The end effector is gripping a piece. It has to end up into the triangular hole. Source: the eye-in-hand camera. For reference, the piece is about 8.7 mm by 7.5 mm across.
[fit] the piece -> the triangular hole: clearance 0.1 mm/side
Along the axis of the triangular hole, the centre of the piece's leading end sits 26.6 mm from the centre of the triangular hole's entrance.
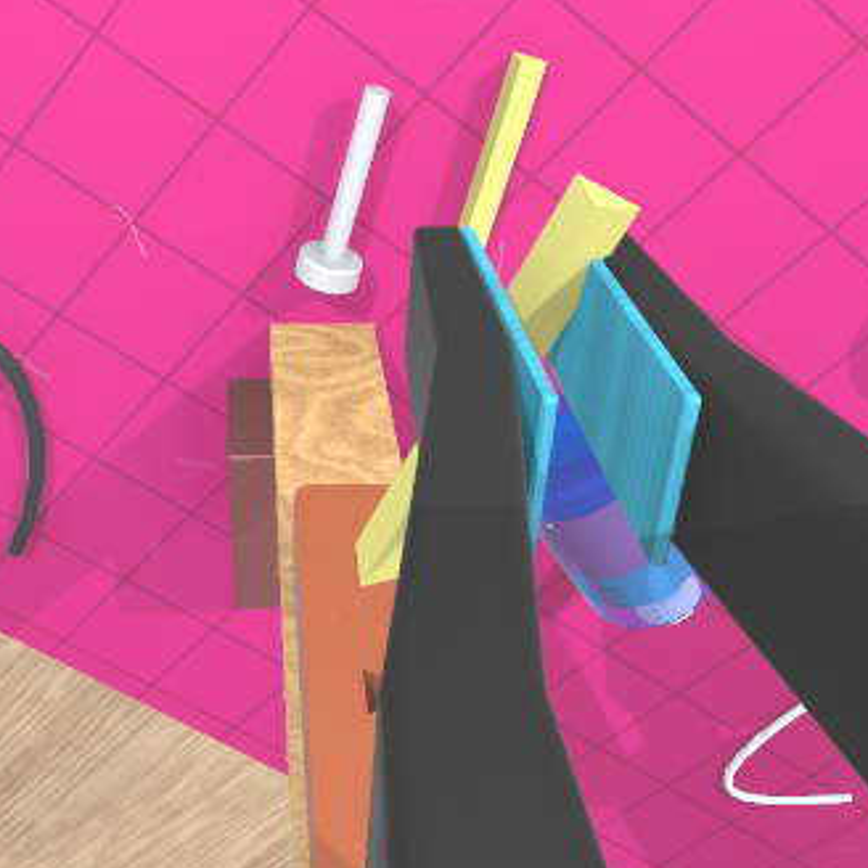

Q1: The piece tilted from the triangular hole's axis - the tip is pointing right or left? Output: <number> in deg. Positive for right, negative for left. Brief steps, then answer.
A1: Tip at (372, 568)
50 mm back along its center line: (528, 319)
If it were straight, that would be at (396, 293)
The difference has a component of 134.8 px right
At about 7.81 px/mm, that's 134.8 / 7.81 = 17.3 mm
Its rear end leans asin(17.3 / 50) = 20° that way, so its tip points left
Answer: -20
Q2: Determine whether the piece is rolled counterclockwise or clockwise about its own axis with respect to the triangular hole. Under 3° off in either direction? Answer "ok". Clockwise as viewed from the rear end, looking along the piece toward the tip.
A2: ok
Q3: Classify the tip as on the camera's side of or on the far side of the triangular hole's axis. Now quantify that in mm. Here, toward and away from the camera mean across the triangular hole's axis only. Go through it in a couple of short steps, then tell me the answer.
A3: Tip at (372, 568), triangular hole at (381, 691)
Gap along the axis ≈ 26.6 mm
Pushed straight in, it lands at (363, 683)
Its miss has a component of 4.5 px away from the camera
Scale that way ≈ 5.08 px/mm
Offset = 4.5 / 5.08 = 0.9 mm
Answer: far side, 0.9 mm
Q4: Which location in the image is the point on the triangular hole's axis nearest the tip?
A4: (392, 575)
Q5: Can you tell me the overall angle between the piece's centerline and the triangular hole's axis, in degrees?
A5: 20°
